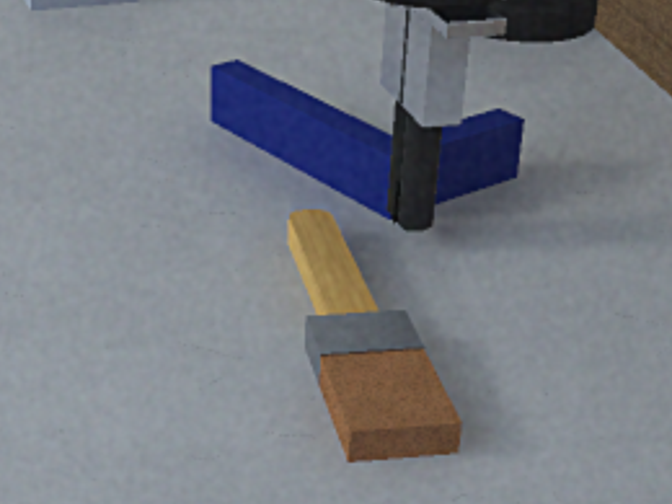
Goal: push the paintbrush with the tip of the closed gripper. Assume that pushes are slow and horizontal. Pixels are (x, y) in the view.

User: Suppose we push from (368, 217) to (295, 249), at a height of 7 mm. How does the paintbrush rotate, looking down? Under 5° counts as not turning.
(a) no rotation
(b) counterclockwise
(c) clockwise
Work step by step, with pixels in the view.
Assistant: In the view, it goes mostly left.
The center of mass is at (356, 333).
The push's line passes above the center of mass.
Pushing left, above the center of mass, turns it counterclockwise.
Answer: b
